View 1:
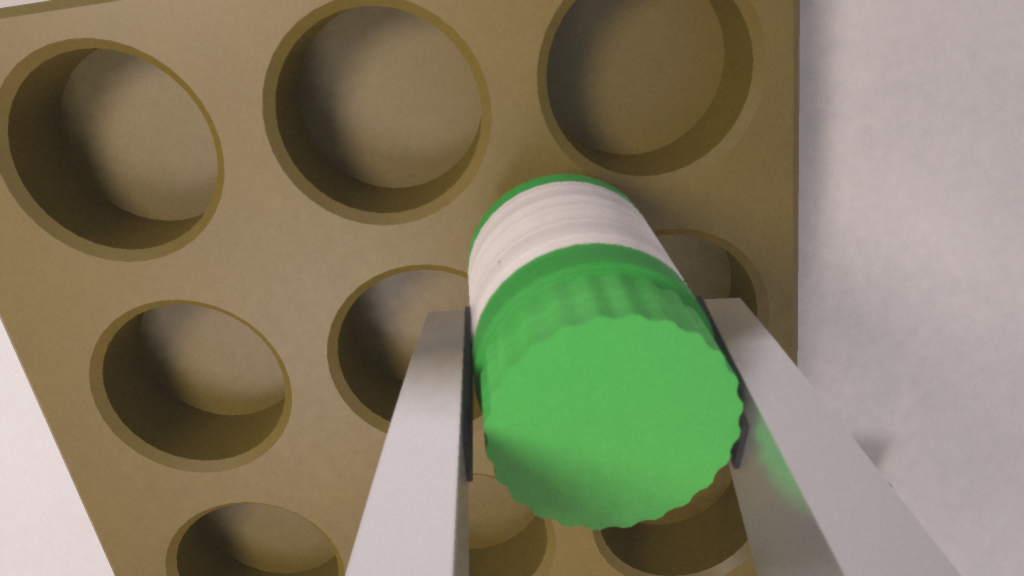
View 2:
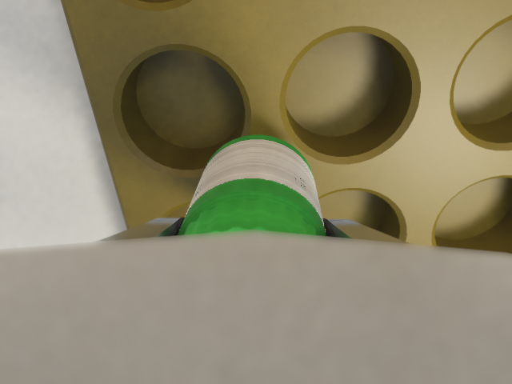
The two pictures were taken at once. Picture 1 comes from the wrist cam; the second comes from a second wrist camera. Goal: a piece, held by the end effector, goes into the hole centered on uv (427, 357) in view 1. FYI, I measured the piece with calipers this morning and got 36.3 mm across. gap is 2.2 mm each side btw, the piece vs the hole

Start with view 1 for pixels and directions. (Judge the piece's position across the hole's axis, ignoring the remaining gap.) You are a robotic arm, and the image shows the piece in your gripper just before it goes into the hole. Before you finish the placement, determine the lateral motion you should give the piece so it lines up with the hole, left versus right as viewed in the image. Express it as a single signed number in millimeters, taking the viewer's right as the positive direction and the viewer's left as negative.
-27.6 mm

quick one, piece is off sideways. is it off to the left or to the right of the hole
to the right

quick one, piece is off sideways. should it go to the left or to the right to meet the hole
to the left

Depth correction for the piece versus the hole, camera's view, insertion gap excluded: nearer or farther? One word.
farther

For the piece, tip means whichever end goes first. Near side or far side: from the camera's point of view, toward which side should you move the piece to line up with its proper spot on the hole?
Far side

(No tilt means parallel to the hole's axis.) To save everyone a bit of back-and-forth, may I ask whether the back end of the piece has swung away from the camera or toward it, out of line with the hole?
Away

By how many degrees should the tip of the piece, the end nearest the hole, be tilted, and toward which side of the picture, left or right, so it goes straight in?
2.6° to the right

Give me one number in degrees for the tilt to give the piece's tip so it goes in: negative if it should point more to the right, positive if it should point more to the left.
-2.6°

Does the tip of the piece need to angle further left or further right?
Further right
